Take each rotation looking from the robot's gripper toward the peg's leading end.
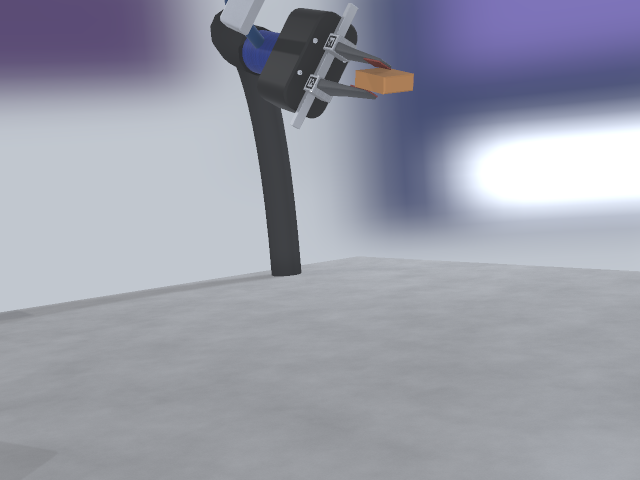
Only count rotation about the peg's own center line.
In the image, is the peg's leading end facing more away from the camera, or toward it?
toward

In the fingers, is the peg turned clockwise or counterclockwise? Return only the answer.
clockwise
